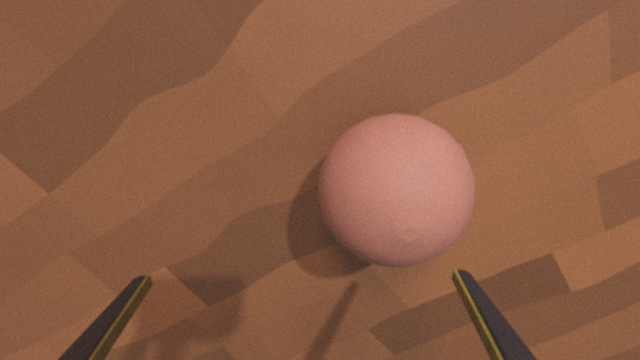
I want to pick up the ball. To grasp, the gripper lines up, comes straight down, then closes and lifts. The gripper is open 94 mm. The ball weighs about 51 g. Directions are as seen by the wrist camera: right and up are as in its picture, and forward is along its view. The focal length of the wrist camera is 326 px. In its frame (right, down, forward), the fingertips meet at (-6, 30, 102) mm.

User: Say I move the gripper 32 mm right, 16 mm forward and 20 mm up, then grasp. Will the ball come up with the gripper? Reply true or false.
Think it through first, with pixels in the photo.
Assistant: Open fingertips: (261, 211) and (522, 205)
Their height above the table: 31 mm
Way in: clear.
The fingers overlap it by 23 mm from their tips.
Width at the pads: 52 mm
Once gripped, the pads press on it about 15° from head-on.
Weight: about 51 g
Center of mass: (392, 189), 6 mm horizontally from the middle of where it's gripped
The pads can hold that.
Answer: true
